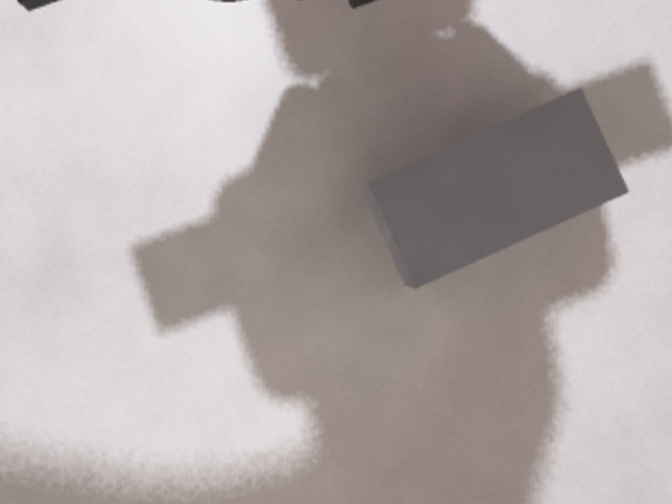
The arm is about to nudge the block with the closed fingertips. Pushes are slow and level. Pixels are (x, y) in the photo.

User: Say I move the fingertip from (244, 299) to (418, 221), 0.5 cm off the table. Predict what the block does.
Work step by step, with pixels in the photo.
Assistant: In the photo, it goes mostly right.
The center of mass is at (488, 190). Projected to the push's height, it's at (483, 192).
The push's line passes through the center of mass.
Pushing right, through the center of mass, slides it with almost no turn.
Answer: It slides along with almost no turn.
